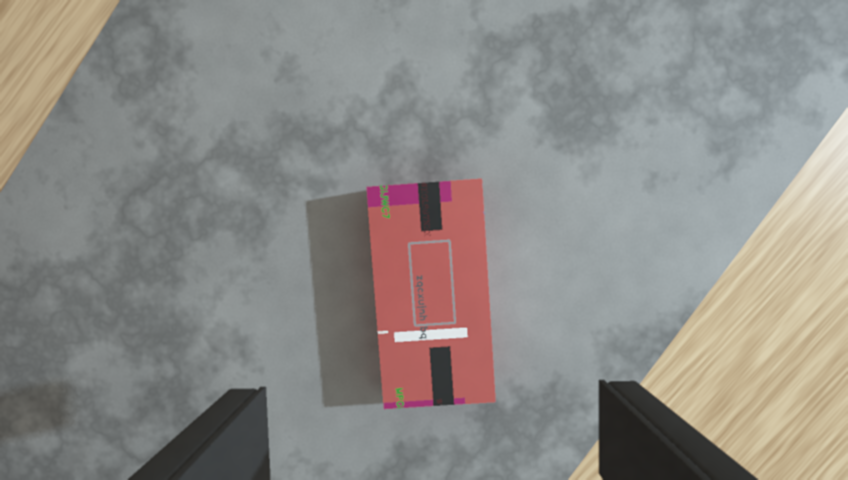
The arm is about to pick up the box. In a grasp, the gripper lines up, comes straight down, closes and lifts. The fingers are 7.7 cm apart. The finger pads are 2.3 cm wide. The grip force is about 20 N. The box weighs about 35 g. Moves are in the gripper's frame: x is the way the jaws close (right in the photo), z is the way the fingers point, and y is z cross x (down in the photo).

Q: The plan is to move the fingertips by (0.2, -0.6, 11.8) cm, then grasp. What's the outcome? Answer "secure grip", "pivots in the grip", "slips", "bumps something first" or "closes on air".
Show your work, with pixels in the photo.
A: Open fingertips: (359, 301) and (508, 298)
Their height above the table: 1.6 cm
Way in: clear.
The fingers overlap it by 0.6 cm from their tips.
Width at the pads: 5.7 cm
Once gripped, the pads press on it head-on.
Weight: about 35 g
Center of mass: (431, 292), 0.3 cm horizontally from the middle of where it's gripped
The pads can hold that.
Answer: secure grip
